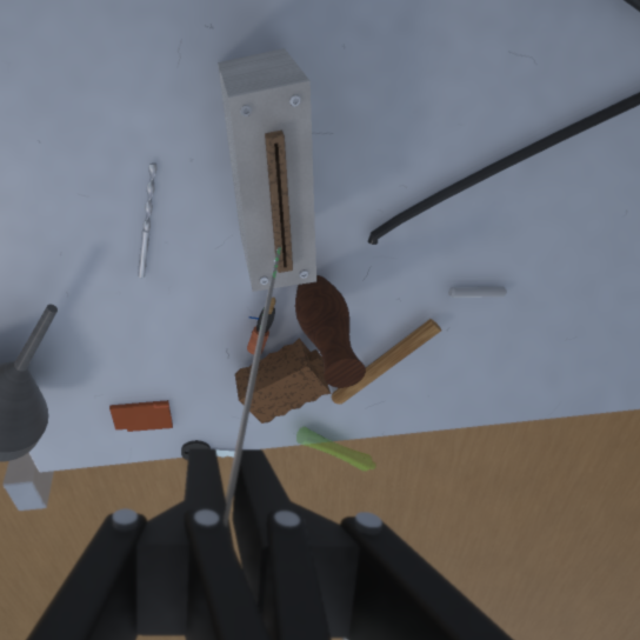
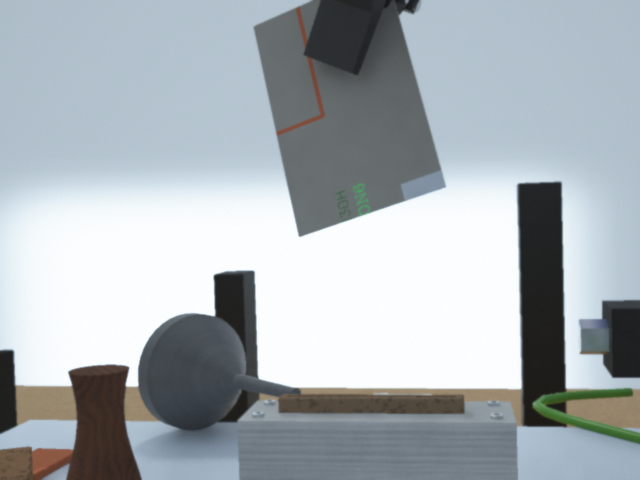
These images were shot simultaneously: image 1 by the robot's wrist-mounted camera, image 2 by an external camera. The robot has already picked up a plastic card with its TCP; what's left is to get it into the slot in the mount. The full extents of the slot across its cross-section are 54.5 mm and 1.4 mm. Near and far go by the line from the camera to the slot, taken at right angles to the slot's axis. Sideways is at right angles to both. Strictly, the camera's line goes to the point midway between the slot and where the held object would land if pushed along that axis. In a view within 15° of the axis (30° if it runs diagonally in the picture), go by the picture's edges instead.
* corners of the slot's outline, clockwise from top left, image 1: [274, 145], [278, 145], [287, 265], [283, 266]
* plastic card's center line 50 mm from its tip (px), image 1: [235, 460]
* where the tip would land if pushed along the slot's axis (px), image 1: [244, 216]
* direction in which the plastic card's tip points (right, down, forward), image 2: [0.21, 0.93, -0.31]
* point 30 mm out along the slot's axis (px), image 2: [367, 303]
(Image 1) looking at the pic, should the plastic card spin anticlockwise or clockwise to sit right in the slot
anticlockwise
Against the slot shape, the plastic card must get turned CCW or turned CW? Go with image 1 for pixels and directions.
CCW
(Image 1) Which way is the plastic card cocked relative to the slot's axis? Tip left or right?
right
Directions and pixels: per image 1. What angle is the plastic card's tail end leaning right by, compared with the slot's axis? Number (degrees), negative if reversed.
-20.1
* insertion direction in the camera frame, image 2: [0.03, 1.00, 0.03]
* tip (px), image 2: [370, 213]
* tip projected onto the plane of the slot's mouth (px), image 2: [375, 386]
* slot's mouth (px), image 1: [281, 210]
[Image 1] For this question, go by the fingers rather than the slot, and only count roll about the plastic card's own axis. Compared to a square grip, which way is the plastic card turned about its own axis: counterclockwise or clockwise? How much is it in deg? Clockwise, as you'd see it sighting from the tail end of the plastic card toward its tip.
counterclockwise, 2.2°
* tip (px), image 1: [266, 306]
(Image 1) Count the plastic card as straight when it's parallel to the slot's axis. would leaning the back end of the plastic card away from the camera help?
no
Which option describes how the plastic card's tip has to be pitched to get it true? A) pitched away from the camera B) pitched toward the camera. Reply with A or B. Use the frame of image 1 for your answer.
A
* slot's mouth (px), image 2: [370, 396]
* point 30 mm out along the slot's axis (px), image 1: [295, 250]
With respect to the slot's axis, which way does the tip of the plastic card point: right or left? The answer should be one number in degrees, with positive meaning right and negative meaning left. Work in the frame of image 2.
11.3
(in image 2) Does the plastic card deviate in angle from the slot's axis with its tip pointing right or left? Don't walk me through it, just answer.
right
